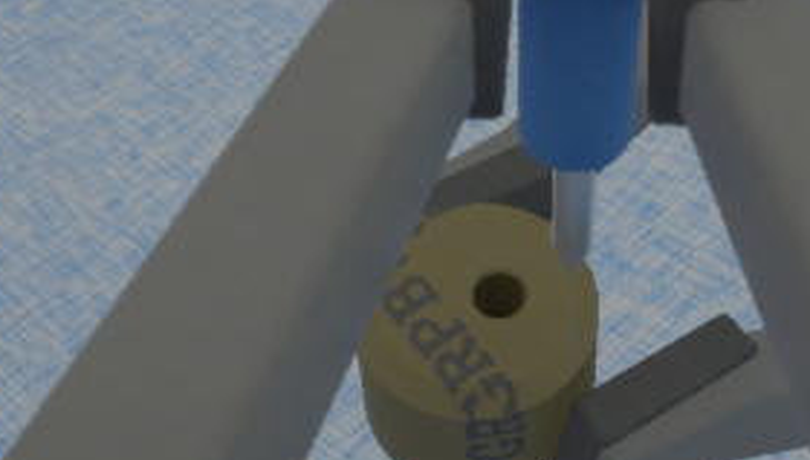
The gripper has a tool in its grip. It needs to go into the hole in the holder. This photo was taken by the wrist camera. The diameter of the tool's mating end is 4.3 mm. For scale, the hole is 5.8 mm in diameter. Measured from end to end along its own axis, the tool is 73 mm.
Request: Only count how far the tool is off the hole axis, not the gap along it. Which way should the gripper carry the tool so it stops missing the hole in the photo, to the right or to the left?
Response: It should carry it to the left.
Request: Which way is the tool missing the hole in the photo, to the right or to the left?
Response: It's missing it to the right.
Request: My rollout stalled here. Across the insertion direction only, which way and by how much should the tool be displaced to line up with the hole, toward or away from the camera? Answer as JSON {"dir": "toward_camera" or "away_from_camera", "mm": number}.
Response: {"dir": "away_from_camera", "mm": 1}
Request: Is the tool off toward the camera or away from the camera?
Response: toward the camera
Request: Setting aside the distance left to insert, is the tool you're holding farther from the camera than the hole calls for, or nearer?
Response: Nearer
